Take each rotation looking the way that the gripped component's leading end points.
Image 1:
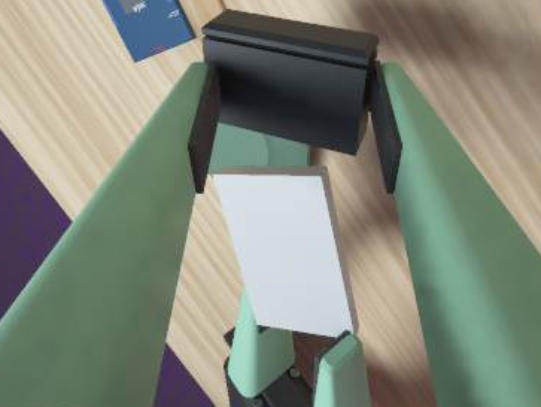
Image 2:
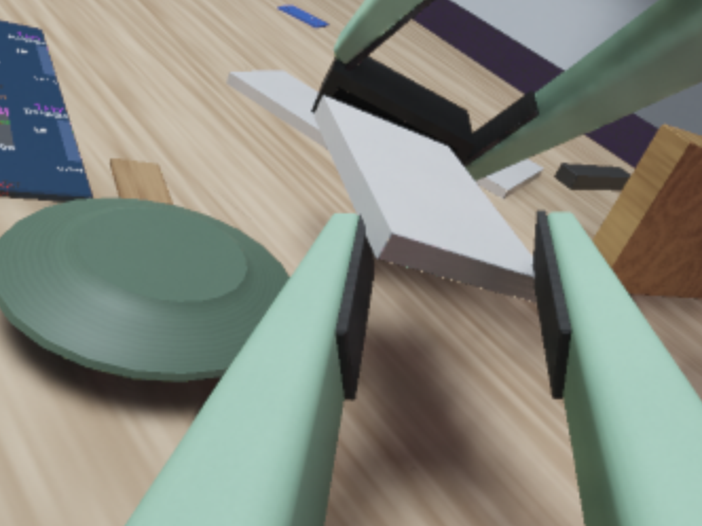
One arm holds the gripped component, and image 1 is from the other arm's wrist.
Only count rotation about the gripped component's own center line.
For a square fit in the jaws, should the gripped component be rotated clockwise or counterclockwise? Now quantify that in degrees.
31 deg counterclockwise
